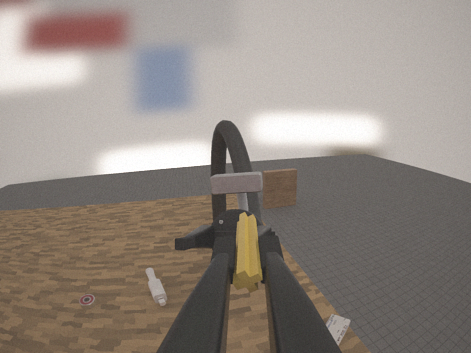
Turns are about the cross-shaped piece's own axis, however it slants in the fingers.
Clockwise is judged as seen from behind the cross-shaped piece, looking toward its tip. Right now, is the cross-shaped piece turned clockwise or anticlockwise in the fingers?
Anticlockwise
